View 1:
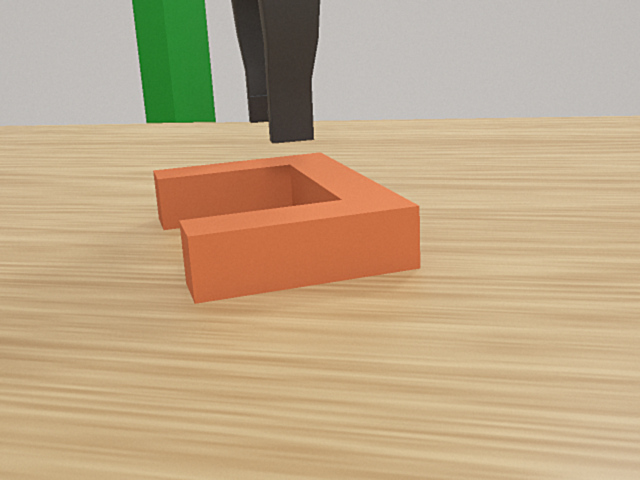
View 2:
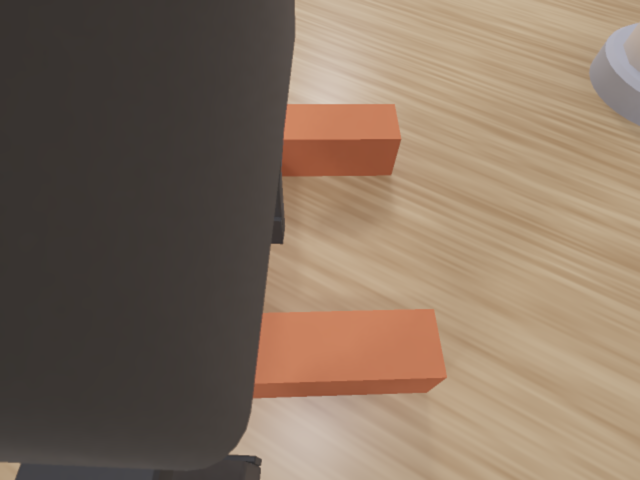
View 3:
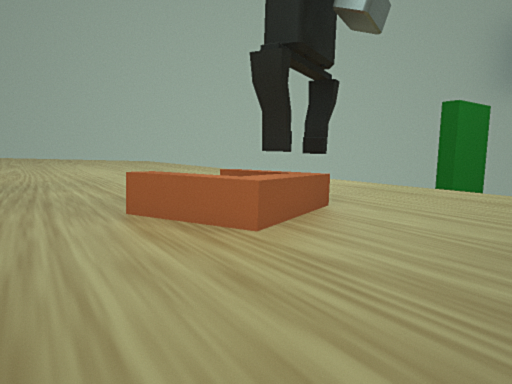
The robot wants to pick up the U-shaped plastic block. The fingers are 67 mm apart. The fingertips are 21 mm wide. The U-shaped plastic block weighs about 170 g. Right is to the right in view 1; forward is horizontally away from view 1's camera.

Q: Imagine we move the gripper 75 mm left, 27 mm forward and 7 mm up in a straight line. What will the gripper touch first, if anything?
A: Nothing
